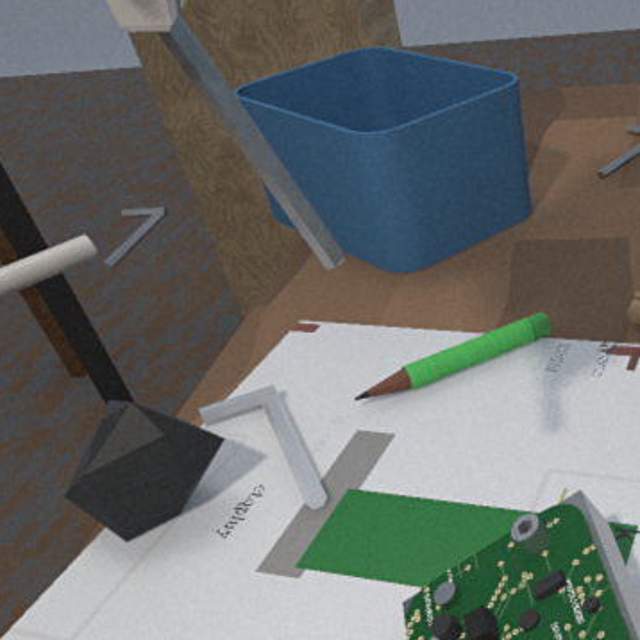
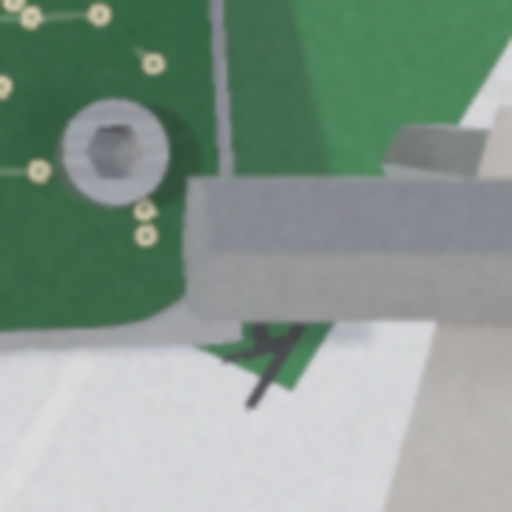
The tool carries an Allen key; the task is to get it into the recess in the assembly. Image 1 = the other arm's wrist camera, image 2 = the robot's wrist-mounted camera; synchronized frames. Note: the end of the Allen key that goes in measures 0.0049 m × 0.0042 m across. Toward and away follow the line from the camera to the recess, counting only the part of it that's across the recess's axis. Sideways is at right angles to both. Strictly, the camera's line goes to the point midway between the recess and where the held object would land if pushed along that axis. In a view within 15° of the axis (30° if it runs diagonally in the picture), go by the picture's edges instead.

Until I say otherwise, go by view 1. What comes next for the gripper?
Swing the Allen key's tail end 7 degrees left, pivoting on its tip. Twist it 2 degrees counterclockwise, as seen from its tail end. Shift the Allen key 9.6 mm left and 3.4 mm to the near side. Then slide it straight in.
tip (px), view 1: [336, 262]
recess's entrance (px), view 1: [524, 527]
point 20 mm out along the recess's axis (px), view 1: [481, 482]
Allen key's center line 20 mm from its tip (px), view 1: [269, 167]
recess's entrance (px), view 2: [115, 151]
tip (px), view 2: [422, 162]
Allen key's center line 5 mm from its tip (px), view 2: [445, 166]
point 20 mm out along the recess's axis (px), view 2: [149, 127]
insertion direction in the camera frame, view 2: [0.00, 0.12, 0.99]
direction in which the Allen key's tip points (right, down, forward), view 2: [-0.01, -0.01, 1.00]
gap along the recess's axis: 80.3 mm
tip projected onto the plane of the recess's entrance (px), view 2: [192, 247]
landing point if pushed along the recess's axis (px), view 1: [545, 496]
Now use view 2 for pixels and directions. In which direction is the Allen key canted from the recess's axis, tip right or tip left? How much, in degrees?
0 degrees
